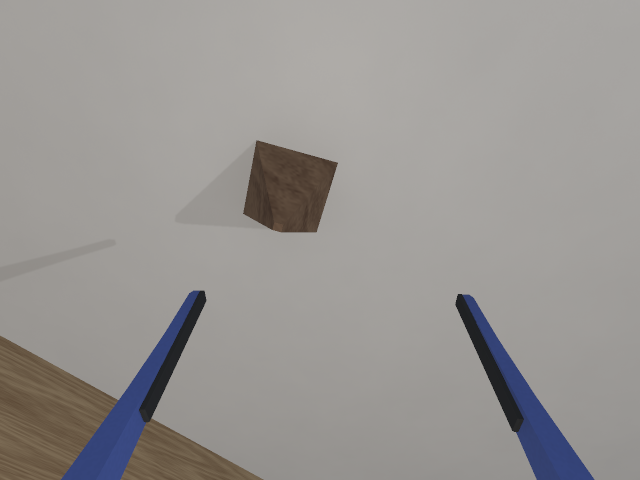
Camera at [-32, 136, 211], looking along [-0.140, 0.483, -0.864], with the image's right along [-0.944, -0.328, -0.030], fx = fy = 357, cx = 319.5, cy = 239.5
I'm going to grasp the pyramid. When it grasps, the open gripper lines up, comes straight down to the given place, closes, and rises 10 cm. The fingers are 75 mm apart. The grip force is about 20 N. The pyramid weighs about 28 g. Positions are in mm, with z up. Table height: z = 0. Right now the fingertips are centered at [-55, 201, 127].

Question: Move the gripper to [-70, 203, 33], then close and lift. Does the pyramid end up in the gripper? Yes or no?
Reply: No

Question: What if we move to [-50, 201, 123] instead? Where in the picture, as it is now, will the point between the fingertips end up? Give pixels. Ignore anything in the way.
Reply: [314, 284]
